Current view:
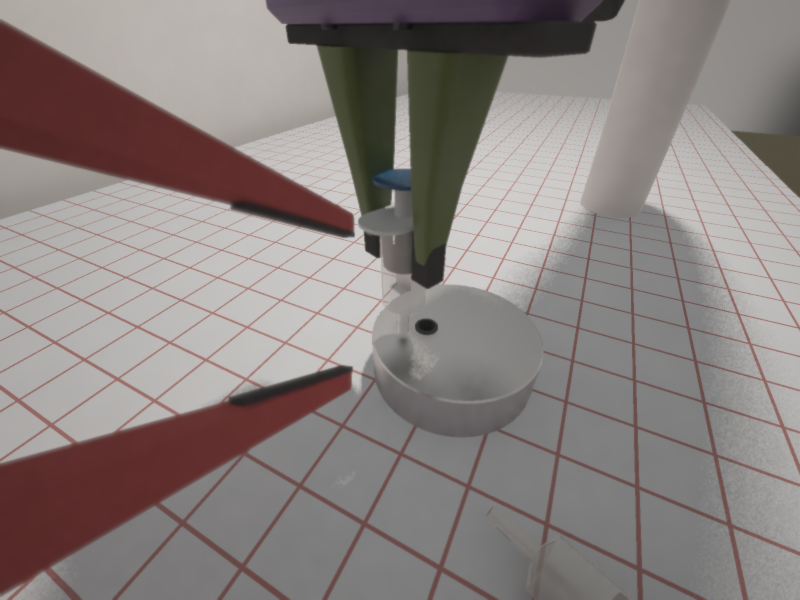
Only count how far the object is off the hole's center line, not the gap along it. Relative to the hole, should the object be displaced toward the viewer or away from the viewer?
Away from the viewer
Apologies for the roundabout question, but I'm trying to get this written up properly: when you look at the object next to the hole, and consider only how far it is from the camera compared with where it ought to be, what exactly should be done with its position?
Move it farther from the camera
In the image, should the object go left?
No
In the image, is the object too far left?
Yes
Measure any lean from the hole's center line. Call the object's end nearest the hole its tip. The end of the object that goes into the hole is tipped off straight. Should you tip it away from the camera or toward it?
away
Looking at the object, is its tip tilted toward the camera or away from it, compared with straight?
toward
